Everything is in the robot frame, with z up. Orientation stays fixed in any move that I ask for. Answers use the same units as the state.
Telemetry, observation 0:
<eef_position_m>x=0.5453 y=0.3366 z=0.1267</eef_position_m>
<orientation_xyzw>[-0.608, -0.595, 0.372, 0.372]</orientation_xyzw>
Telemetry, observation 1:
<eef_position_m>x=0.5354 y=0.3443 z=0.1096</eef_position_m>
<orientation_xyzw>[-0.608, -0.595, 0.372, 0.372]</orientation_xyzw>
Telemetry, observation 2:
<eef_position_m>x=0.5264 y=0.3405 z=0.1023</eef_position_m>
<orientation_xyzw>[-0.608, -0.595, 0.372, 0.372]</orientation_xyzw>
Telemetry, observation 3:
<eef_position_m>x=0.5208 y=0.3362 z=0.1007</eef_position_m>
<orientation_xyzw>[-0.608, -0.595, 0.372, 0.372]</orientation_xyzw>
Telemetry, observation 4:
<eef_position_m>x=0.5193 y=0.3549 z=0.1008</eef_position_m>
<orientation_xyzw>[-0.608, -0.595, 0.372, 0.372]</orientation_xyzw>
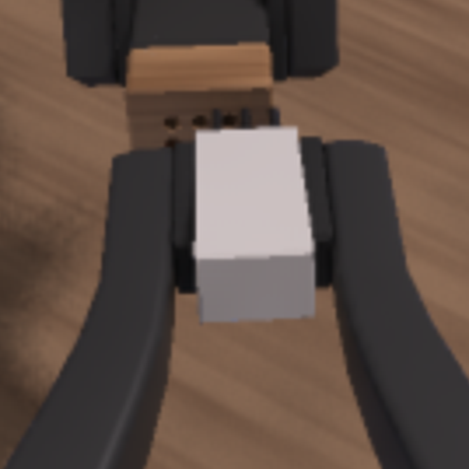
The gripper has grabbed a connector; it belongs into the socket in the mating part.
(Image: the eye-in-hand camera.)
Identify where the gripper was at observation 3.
x=0.5208 y=0.3362 z=0.1007
